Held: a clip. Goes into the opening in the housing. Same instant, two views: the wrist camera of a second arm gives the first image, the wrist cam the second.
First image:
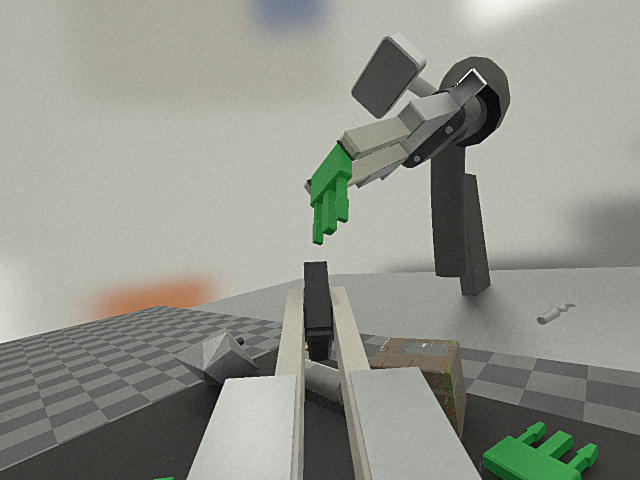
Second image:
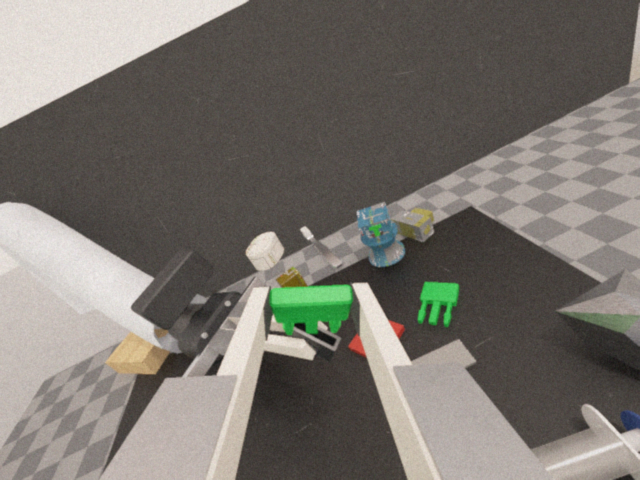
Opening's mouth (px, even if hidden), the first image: (315, 280)
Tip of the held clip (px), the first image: (329, 232)
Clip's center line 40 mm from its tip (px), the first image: (330, 171)
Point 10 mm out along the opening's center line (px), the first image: (314, 260)
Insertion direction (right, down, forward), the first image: [0.06, 0.83, -0.55]
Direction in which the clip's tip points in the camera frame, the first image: [-0.03, 0.85, -0.53]
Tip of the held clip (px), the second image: (311, 329)
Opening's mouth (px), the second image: (313, 331)
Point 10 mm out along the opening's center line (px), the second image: (314, 326)
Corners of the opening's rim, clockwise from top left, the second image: (294, 317), (337, 339), (333, 347), (290, 324)
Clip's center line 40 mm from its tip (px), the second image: (311, 302)
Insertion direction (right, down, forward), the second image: [-0.08, 0.58, 0.81]
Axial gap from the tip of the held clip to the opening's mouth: 25.8 mm
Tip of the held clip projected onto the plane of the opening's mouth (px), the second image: (309, 343)
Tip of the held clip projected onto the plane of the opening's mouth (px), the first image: (333, 280)
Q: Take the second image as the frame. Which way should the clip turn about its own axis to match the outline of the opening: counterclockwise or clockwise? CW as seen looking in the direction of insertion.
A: Clockwise
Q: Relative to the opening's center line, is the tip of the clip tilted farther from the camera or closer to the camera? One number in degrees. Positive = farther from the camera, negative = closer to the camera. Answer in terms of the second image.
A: +4
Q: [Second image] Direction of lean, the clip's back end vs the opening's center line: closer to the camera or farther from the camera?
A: Closer
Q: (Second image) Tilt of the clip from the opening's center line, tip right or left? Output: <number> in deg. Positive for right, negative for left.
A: +3
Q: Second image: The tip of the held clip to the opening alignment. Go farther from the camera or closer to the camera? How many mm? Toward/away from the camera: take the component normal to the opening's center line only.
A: Farther, 7.7 mm
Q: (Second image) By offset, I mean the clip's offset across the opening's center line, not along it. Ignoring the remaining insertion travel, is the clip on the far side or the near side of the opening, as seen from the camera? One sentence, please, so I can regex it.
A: It is on the near side.
